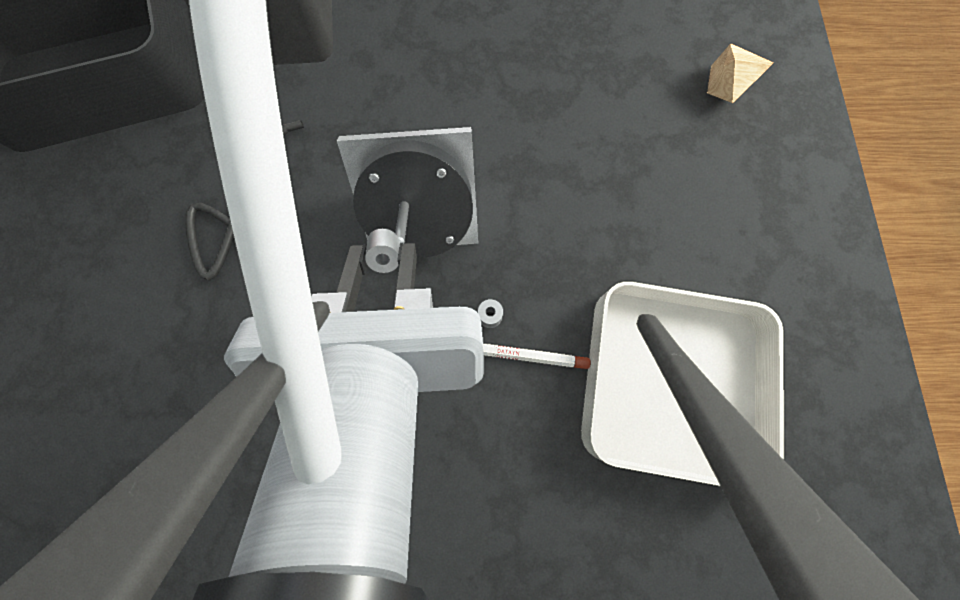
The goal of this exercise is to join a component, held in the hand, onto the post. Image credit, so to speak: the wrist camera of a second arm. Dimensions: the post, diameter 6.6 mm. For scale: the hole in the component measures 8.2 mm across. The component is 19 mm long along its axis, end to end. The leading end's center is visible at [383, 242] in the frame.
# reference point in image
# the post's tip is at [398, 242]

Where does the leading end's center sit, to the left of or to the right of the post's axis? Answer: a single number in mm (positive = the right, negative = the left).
-9
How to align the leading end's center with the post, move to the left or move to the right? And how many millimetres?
Right, 9 mm
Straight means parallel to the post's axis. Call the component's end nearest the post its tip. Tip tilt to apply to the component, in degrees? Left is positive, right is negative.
-4°
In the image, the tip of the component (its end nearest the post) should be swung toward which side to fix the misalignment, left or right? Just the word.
right
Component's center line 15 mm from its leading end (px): [382, 255]
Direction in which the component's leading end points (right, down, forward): [-0.16, -0.67, 0.72]
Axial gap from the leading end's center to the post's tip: 3 mm
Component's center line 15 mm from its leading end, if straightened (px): [380, 256]
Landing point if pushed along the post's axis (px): [384, 239]
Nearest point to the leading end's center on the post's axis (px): [398, 244]
